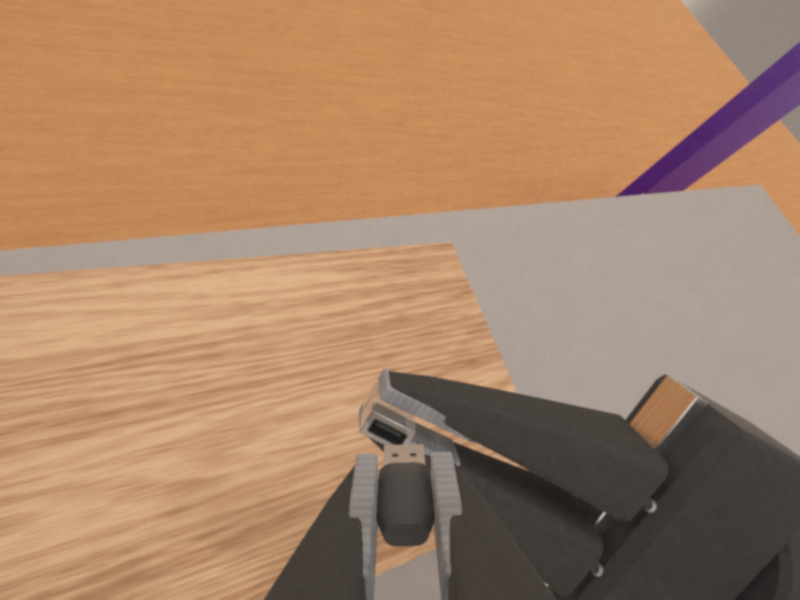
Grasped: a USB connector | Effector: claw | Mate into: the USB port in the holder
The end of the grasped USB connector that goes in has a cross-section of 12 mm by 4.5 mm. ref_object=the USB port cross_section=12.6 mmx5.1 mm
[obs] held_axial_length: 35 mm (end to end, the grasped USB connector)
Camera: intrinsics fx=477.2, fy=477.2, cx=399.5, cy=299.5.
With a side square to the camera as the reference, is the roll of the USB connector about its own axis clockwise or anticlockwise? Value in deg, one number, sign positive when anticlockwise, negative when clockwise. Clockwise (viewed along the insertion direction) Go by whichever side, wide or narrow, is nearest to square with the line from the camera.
0
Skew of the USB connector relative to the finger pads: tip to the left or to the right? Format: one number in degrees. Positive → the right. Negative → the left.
0
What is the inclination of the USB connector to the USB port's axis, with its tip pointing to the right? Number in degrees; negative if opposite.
0
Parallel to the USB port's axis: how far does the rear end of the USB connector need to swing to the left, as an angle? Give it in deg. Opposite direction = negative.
0
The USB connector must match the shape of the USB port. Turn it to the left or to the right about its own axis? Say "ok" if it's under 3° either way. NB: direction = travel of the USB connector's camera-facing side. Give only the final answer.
right
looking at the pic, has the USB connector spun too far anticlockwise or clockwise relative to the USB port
anticlockwise
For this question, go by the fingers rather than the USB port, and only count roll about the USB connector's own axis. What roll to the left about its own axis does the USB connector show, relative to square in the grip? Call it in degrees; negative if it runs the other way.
0
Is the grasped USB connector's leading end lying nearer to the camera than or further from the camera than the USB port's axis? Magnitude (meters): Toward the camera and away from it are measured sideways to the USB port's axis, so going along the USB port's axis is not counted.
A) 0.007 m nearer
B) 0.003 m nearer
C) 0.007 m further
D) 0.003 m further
B
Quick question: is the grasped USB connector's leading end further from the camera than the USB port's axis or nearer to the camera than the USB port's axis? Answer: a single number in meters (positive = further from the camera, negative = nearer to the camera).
-0.003
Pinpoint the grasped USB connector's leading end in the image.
(404, 450)
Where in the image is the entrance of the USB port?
(387, 432)
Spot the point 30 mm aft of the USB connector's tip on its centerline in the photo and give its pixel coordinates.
(405, 519)
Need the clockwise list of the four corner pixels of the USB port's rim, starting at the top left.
(374, 418), (407, 435), (399, 446), (367, 430)
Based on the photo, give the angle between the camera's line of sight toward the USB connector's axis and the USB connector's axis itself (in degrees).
32°
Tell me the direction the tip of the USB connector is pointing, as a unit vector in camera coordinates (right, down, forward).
[-0.01, -0.26, 0.97]
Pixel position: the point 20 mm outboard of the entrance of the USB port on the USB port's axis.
(386, 468)
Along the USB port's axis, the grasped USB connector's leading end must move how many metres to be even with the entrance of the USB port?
0.015 m
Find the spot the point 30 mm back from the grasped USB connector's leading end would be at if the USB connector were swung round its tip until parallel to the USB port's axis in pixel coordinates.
(405, 519)
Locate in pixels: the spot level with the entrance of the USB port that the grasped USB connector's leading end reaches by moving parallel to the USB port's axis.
(403, 425)
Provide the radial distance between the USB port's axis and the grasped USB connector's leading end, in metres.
0.006 m
